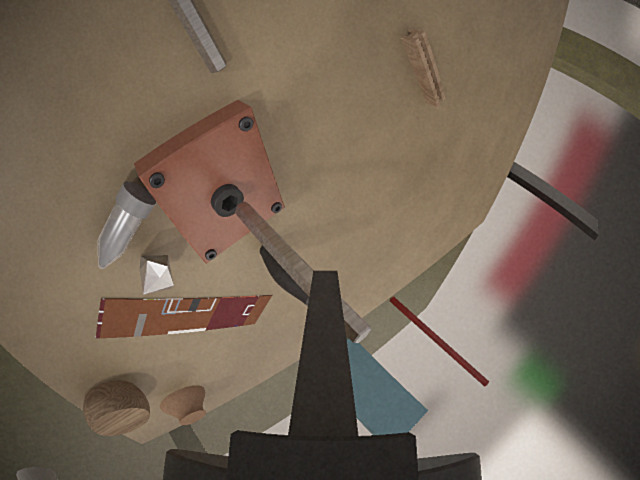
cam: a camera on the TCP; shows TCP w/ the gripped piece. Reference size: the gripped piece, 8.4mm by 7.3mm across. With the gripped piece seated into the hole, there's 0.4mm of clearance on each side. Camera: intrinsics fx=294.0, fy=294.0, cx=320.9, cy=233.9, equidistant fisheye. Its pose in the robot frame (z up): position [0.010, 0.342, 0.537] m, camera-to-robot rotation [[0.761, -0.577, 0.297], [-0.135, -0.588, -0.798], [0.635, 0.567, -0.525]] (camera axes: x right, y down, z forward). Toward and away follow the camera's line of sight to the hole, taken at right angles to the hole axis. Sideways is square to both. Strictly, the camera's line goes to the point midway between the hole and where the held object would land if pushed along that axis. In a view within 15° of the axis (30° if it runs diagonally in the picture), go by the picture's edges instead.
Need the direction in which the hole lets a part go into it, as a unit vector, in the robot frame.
[0.00, 0.00, -1.00]
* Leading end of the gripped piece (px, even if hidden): [242, 208]
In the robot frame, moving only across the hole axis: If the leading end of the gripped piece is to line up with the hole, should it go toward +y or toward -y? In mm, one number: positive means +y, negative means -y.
1.5
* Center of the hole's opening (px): [229, 203]
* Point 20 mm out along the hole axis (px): [250, 226]
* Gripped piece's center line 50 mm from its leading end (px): [308, 279]
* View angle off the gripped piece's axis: 44°
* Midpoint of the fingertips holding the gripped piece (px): [325, 286]
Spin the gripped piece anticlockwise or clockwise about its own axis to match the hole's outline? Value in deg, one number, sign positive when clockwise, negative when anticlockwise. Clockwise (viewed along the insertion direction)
-10
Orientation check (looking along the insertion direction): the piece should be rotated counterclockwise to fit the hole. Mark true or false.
True
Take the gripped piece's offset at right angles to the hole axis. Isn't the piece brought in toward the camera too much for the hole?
No
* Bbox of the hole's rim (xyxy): [221, 195, 237, 211]
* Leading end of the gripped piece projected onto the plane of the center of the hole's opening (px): [236, 201]
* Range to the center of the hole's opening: 14.1 cm
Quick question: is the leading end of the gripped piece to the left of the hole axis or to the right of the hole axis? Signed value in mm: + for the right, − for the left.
2.8
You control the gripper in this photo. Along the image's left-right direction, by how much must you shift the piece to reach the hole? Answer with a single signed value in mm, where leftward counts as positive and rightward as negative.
+2.8 mm
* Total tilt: 0°
